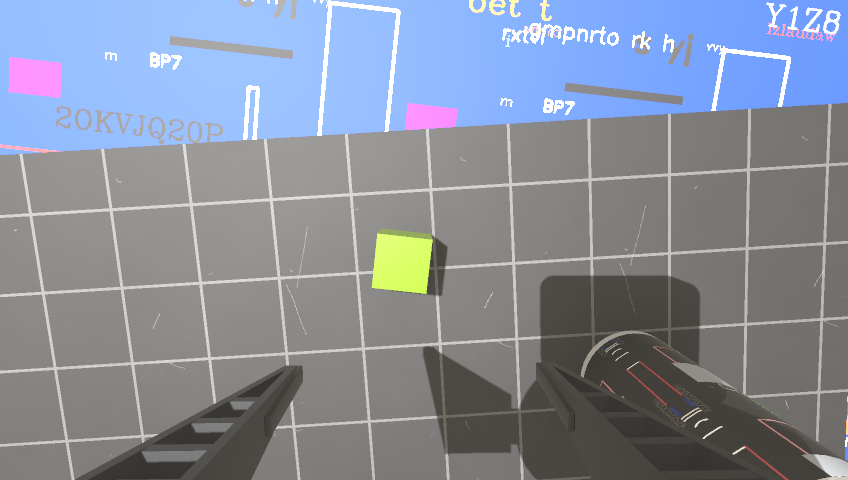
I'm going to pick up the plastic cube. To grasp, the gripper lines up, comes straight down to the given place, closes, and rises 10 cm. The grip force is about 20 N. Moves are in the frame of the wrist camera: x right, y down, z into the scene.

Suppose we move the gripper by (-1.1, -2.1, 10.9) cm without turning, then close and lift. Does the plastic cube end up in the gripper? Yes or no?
Yes

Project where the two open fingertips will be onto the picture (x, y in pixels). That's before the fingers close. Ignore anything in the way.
(336, 272) and (464, 270)

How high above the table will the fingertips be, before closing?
1.0 cm

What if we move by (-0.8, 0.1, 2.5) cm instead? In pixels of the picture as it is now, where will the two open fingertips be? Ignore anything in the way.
(299, 355) and (495, 352)

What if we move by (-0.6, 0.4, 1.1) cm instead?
(294, 377) and (508, 374)

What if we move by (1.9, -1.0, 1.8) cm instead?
(377, 324) and (582, 322)

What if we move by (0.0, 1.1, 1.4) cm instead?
(314, 396) and (525, 393)

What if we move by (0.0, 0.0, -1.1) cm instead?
(292, 385) and (546, 382)

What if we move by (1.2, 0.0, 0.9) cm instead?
(350, 364) and (567, 361)

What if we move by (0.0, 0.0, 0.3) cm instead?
(306, 370) and (533, 367)
